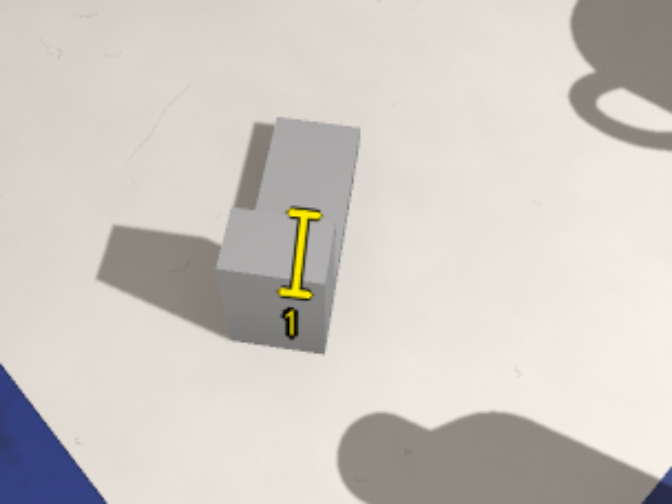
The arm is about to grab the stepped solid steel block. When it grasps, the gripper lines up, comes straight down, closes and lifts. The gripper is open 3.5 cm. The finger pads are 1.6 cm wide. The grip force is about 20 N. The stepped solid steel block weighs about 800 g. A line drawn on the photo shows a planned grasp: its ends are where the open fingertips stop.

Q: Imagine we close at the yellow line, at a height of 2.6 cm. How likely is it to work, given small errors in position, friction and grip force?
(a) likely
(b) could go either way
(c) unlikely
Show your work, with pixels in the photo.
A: Open fingertips: (295, 293) and (304, 214)
Way in: a finger hits the stepped solid steel block at (313, 249).
Answer: c
